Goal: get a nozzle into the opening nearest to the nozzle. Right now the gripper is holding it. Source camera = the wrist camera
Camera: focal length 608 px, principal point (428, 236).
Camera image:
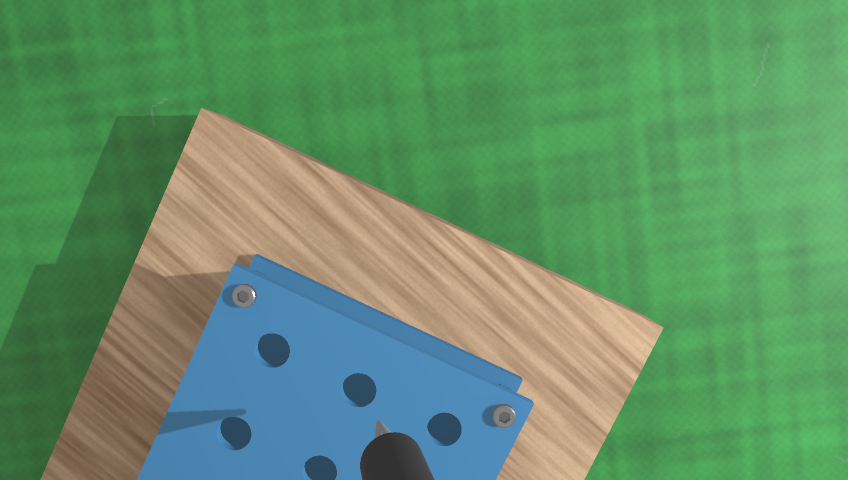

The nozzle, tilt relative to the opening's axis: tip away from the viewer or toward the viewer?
Away

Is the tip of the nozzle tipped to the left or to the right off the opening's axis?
Left

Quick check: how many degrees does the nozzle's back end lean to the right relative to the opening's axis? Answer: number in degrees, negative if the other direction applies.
11
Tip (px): (379, 424)
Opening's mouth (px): (358, 390)
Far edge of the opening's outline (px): (354, 406)
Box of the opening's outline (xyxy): [341, 373, 376, 407]
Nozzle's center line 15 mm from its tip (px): (389, 454)
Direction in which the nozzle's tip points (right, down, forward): [-0.20, -0.08, 0.98]
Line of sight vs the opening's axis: 21°

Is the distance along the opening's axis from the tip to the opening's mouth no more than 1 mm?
No
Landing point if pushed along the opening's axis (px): (385, 393)
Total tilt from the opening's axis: 12°
